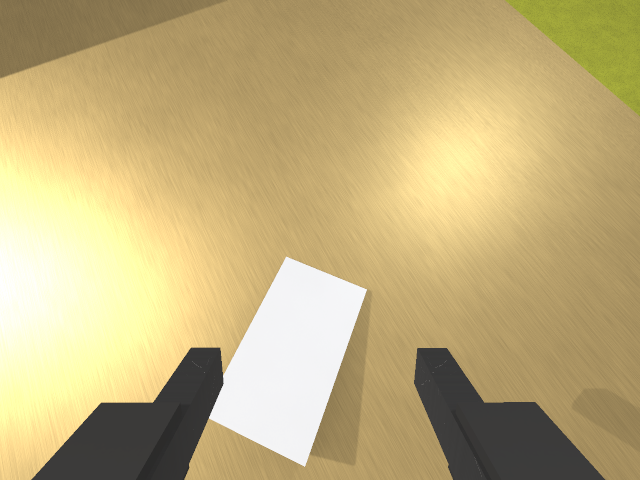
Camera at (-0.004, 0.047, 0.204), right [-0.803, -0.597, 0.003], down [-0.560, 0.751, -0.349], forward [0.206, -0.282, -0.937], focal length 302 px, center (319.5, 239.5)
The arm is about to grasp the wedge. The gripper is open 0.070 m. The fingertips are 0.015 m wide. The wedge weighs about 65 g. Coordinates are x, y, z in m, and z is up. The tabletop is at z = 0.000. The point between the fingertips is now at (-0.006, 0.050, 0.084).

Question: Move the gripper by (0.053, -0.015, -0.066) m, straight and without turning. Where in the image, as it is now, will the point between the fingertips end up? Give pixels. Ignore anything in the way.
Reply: (265, 283)

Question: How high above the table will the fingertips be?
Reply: 0.018 m

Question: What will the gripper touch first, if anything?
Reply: Nothing
